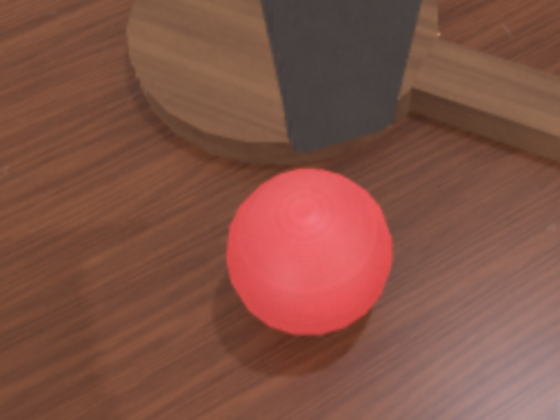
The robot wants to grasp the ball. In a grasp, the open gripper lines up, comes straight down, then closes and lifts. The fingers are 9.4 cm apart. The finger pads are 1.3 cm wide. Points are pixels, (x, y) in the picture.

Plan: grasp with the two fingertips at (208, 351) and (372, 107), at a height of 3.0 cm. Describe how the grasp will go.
It's held firmly, and lifts cleanly.
